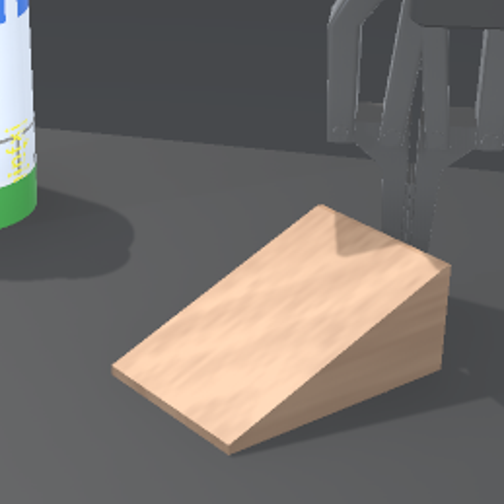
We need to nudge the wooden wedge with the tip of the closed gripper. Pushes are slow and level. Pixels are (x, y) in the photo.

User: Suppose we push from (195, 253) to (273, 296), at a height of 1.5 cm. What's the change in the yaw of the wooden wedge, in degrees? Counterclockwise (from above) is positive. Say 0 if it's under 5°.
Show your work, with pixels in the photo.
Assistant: In the photo, it goes mostly right.
The center of mass is at (306, 326). Projected to the push's height, it's at (307, 316).
The push's line passes through the center of mass.
Pushing right, through the center of mass, slides it with almost no turn.
Answer: 0
